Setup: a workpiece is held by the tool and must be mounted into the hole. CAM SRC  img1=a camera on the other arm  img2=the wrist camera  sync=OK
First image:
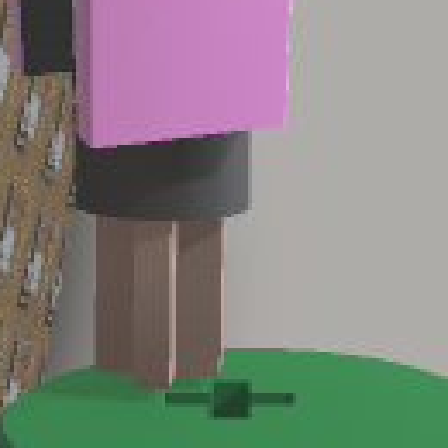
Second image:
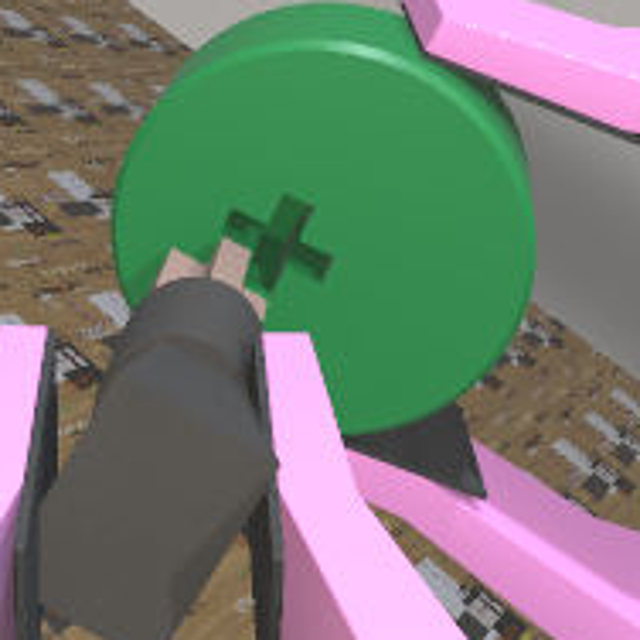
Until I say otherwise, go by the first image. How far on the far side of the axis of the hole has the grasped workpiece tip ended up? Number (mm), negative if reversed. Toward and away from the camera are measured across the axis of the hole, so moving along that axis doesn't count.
4.9
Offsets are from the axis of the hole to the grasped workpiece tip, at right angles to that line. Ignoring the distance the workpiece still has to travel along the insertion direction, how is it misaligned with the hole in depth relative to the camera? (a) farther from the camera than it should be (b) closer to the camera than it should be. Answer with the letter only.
a
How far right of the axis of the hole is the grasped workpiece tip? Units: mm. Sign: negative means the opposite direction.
-7.1
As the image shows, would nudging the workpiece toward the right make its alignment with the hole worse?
No
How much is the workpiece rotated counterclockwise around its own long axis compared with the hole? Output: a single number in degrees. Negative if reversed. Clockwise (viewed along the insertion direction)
-4
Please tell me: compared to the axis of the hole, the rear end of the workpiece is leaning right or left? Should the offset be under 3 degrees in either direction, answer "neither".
neither
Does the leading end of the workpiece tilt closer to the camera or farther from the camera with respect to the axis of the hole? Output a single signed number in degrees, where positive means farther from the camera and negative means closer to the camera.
1
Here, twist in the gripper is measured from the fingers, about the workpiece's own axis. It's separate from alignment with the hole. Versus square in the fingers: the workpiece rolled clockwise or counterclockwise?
Clockwise
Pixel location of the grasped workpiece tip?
[159, 370]
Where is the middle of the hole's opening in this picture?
[229, 398]
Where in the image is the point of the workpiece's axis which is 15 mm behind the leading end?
[161, 227]
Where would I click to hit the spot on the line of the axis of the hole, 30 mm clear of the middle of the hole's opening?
[228, 99]
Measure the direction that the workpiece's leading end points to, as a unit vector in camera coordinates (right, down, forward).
[-0.02, 0.99, 0.17]
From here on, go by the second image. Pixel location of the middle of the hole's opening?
[276, 246]
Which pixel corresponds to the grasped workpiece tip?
[212, 285]
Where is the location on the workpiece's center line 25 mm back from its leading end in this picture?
[180, 385]
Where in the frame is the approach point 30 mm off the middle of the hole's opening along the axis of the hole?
[238, 366]
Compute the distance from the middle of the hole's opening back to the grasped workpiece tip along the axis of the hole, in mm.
1.6
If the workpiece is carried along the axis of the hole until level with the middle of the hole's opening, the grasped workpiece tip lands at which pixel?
[214, 279]
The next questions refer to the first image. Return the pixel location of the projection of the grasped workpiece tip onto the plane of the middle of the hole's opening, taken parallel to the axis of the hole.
[159, 385]
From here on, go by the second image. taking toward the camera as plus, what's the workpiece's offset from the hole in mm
-6.7 mm
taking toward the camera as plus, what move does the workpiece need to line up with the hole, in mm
+6.7 mm
